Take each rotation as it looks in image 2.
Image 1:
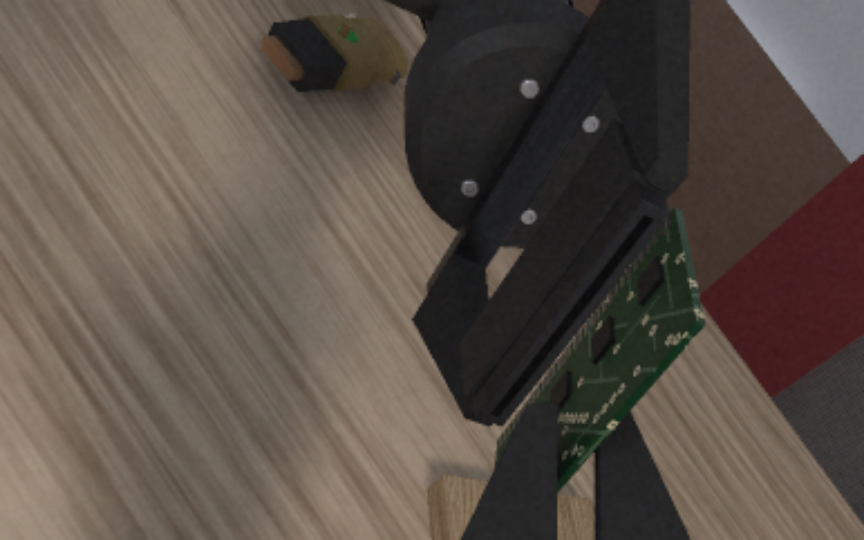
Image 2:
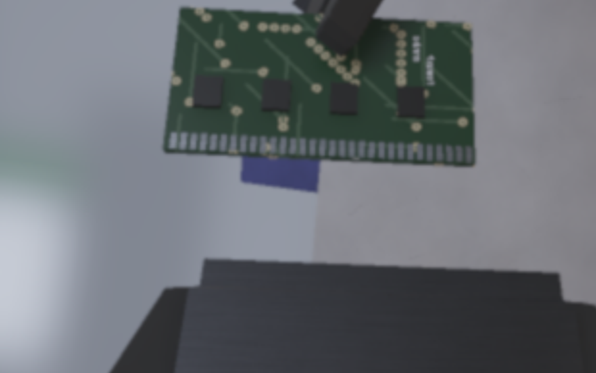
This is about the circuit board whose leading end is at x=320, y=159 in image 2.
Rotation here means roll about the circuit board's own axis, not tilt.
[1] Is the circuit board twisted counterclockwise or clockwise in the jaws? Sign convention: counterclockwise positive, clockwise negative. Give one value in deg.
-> +29
